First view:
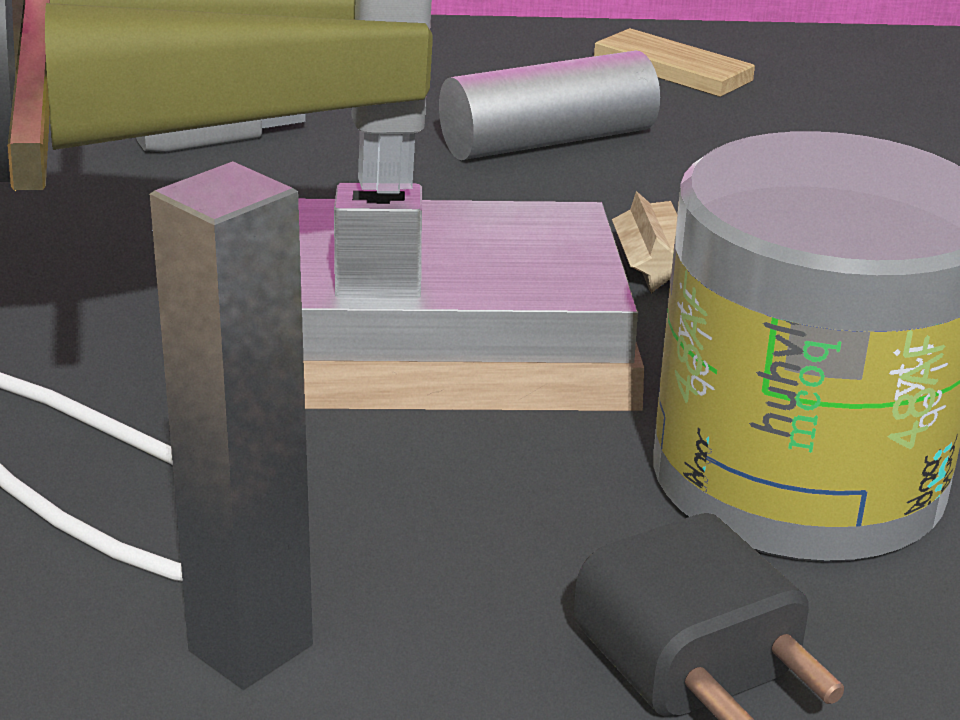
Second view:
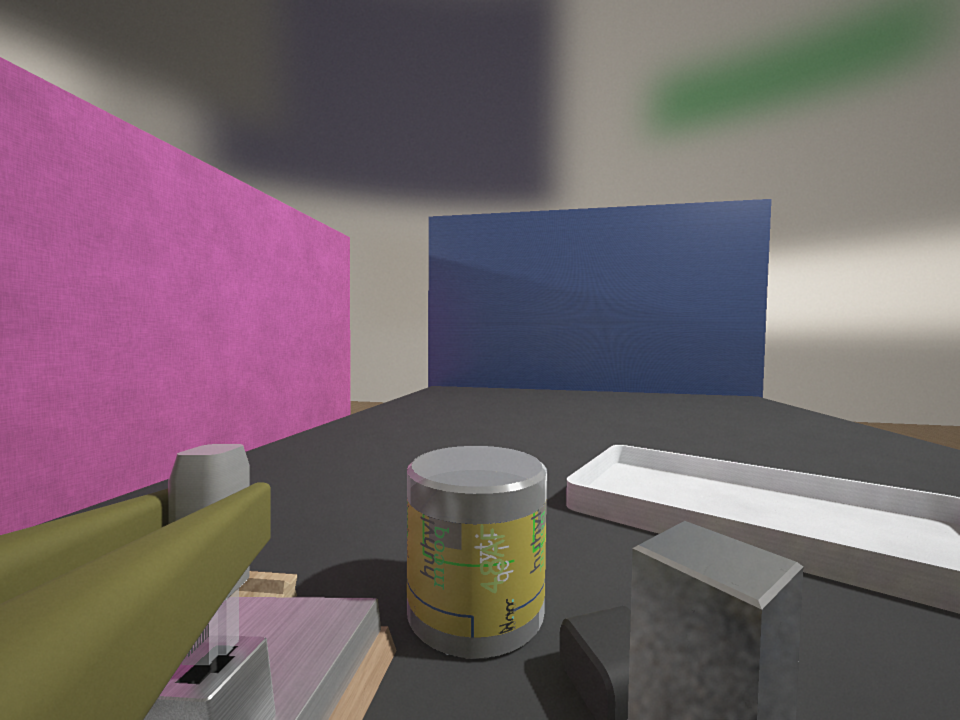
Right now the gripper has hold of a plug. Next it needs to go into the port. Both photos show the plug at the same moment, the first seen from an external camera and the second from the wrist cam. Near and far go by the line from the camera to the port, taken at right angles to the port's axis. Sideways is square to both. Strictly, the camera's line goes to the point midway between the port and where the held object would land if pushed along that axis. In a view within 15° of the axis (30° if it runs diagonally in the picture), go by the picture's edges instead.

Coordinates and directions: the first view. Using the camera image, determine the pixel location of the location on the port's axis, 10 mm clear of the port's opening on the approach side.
(378, 154)
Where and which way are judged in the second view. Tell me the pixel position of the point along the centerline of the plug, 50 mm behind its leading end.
(211, 455)
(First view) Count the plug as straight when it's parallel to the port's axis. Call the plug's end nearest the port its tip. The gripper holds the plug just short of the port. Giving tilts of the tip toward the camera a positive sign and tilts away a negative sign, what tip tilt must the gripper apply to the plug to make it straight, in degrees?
+6°
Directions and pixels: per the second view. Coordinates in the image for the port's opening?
(208, 663)
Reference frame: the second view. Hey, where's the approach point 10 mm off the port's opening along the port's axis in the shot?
(203, 625)
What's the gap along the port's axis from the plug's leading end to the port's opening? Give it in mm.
2.8 mm
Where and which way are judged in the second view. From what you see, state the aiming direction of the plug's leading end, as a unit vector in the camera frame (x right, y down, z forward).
[0.00, 1.00, 0.00]
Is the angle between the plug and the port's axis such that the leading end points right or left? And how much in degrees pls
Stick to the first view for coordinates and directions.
Left, 2 degrees
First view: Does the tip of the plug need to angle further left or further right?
Further right
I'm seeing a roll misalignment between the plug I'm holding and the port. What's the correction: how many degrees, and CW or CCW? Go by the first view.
10° CW
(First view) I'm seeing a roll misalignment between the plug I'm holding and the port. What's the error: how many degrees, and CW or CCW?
10° CCW
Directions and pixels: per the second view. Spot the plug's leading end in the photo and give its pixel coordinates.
(211, 648)
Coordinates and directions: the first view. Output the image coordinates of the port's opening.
(378, 195)
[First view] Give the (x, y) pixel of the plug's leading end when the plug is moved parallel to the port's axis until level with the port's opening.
(385, 195)
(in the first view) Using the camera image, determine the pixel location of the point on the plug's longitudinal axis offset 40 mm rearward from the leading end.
(392, 15)
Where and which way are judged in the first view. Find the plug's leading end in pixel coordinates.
(385, 184)
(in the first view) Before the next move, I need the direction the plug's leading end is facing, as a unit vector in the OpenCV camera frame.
[-0.07, 0.87, 0.50]
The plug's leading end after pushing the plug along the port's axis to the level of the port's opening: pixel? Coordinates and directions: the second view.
(212, 659)
